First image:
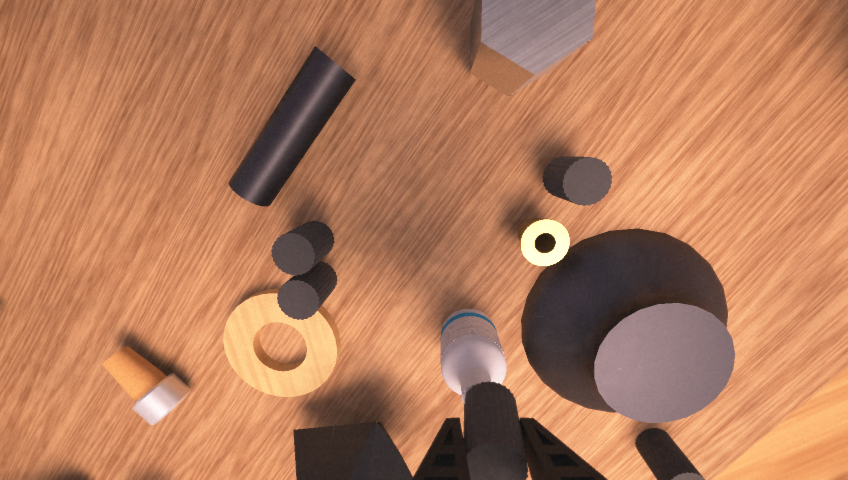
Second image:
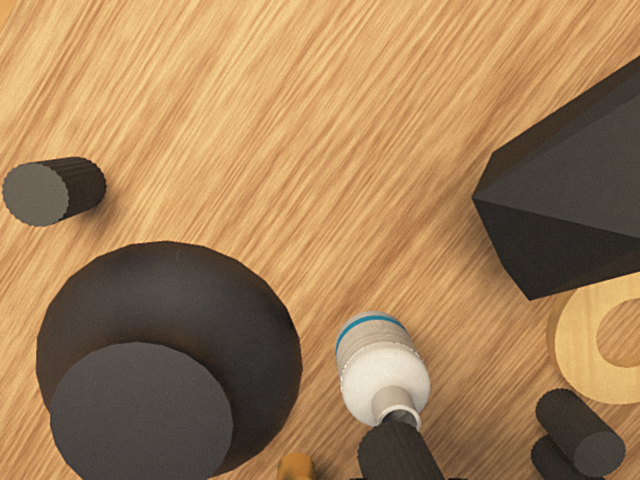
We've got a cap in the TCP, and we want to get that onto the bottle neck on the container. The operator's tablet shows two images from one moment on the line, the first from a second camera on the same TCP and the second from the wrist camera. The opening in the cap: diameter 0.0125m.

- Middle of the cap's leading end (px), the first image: [490, 403]
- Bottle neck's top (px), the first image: [478, 398]
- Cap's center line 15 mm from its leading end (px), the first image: [492, 440]
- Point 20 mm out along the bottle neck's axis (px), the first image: [485, 445]
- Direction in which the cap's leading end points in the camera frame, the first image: [0.13, -0.24, 0.96]
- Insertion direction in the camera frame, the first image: [0.05, -0.24, 0.97]
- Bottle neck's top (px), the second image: [398, 425]
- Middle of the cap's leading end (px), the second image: [390, 451]
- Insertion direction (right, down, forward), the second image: [-0.05, -0.24, 0.97]
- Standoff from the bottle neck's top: 6 mm
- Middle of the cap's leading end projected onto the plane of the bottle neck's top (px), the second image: [386, 435]
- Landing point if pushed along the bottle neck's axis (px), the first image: [487, 391]
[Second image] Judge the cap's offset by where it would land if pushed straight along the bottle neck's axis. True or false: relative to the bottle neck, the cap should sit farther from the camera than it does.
False
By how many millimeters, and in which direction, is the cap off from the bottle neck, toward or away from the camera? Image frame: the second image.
2 mm away from the camera
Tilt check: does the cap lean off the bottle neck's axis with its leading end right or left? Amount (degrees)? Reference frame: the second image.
5° left
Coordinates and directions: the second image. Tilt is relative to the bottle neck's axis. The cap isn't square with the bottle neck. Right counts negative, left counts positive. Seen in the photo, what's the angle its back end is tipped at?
-5°
